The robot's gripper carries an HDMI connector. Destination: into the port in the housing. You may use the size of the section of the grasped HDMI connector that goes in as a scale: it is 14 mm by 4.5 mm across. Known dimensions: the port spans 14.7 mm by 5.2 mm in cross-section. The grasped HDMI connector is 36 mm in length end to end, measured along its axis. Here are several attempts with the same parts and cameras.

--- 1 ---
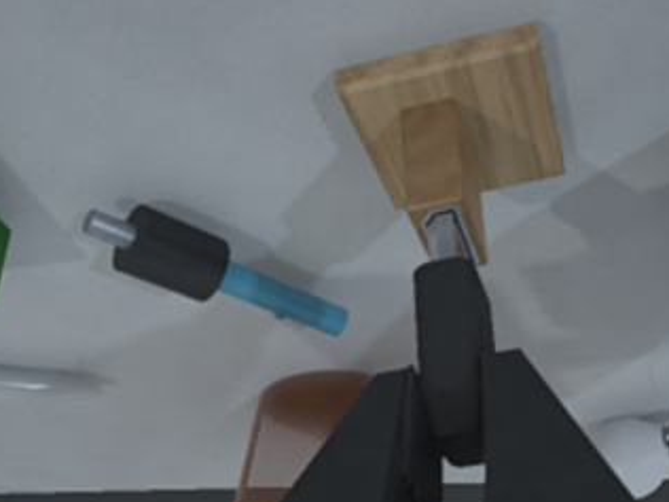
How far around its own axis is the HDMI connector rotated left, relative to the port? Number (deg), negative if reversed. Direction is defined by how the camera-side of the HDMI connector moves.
0.0
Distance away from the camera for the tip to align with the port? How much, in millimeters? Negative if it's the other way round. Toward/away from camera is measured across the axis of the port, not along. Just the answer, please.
0.0
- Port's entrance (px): (449, 239)

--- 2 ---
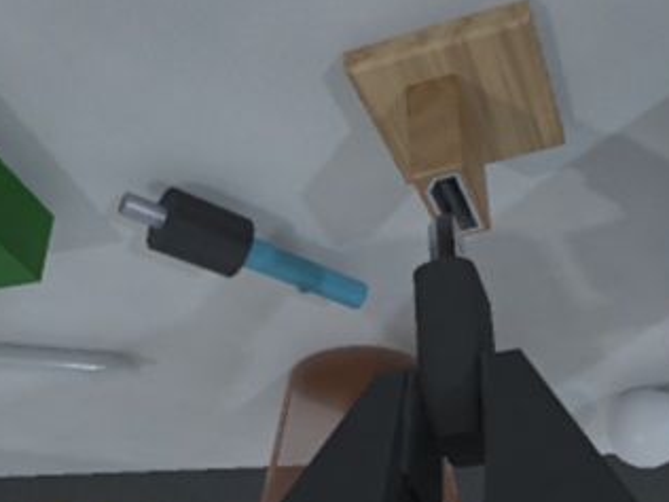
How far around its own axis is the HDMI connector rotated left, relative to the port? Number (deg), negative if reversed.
-2.9
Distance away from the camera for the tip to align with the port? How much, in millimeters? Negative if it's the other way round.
5.1
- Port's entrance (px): (453, 205)

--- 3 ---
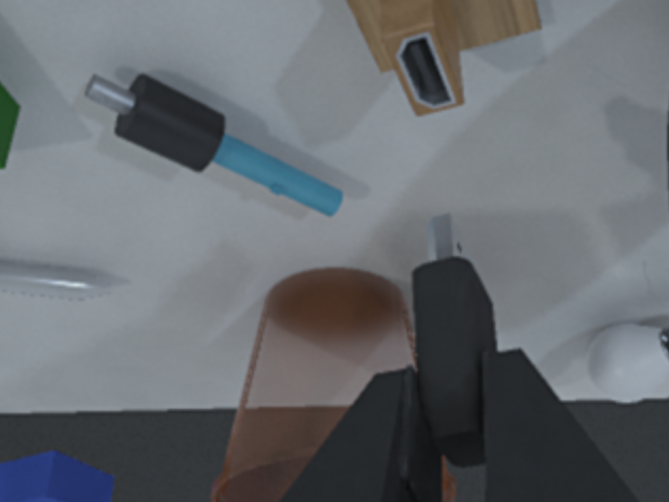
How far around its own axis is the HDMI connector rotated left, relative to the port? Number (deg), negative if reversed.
1.1
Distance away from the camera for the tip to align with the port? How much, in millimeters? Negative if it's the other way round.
-7.9
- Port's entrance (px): (424, 74)
